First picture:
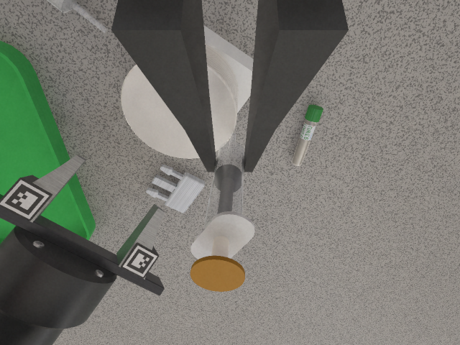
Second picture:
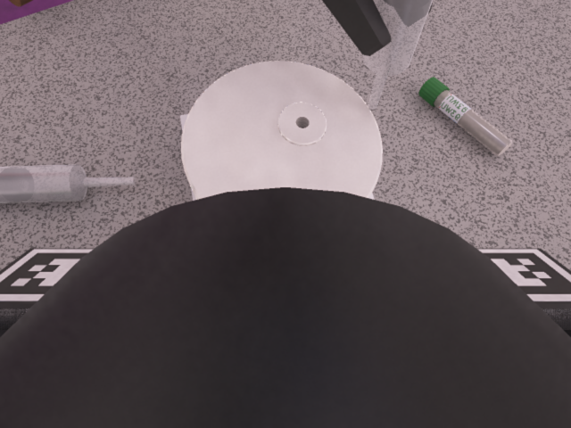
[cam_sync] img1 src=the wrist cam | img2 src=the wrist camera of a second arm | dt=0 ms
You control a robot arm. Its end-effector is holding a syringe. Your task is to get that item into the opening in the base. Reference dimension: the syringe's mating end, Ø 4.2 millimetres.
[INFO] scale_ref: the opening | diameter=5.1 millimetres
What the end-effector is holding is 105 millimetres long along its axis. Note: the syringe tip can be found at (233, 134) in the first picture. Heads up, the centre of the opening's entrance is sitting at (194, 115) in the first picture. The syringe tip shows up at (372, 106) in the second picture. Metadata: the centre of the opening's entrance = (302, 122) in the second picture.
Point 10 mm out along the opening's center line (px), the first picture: (191, 124)
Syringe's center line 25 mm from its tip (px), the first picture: (231, 154)
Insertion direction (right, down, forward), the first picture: [0.07, -0.67, 0.74]
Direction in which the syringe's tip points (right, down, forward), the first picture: [0.06, -0.58, 0.81]
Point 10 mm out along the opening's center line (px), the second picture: (305, 106)
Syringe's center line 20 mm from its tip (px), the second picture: (384, 66)
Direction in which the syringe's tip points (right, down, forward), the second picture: [0.02, 0.41, 0.91]
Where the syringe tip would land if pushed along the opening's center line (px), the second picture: (372, 106)
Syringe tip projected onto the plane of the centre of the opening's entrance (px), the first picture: (233, 134)
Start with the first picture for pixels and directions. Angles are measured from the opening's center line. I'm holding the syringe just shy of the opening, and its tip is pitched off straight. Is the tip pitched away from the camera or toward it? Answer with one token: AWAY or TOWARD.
AWAY
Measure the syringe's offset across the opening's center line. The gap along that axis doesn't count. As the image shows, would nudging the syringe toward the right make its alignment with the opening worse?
Yes
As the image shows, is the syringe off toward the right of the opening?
Yes
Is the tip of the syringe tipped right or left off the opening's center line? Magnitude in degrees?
1° right
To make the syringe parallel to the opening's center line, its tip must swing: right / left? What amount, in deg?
1° left
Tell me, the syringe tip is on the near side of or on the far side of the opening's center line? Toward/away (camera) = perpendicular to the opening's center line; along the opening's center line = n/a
Far side
